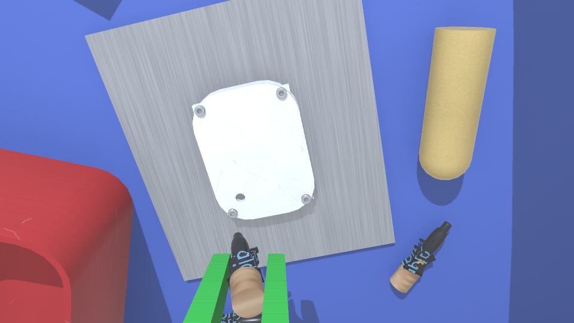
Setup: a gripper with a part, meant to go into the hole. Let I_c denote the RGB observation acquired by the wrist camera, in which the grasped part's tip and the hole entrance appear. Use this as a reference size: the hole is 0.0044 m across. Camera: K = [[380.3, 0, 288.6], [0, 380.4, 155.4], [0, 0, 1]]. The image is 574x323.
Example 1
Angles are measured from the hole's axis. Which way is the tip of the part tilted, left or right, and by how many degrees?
Left, 10 degrees
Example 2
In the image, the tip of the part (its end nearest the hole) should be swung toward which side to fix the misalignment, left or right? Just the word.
right
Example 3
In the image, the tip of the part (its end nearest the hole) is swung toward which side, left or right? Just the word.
left
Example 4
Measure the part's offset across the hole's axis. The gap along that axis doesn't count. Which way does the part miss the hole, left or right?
right
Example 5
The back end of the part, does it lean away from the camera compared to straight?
No
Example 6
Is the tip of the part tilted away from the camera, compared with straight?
Yes
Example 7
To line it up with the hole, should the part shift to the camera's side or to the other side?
the camera's side
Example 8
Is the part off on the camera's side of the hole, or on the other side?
the other side
